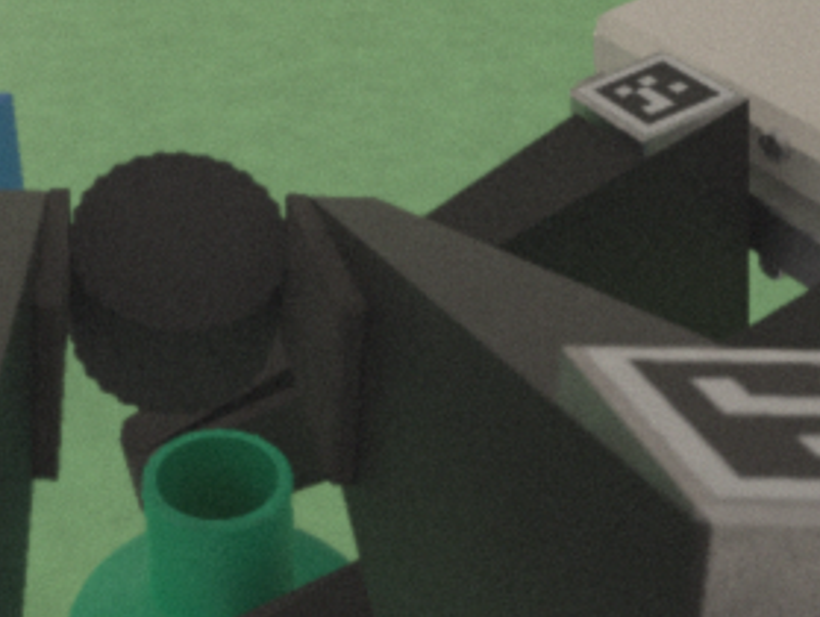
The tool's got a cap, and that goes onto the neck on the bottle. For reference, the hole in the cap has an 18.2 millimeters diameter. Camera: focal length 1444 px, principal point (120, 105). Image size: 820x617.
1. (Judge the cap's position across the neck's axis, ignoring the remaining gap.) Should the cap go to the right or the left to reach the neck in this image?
The right
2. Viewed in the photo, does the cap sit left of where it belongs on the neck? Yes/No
Yes
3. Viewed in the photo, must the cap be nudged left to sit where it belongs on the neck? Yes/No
No
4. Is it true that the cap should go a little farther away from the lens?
Yes
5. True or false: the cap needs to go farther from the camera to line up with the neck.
True
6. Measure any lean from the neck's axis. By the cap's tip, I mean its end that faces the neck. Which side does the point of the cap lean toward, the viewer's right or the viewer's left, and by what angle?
The viewer's left, 5°
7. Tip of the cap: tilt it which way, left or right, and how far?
5° to the right
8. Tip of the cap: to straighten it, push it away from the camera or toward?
Toward
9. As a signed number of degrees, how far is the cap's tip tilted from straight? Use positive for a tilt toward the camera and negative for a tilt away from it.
-22°
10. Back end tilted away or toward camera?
toward
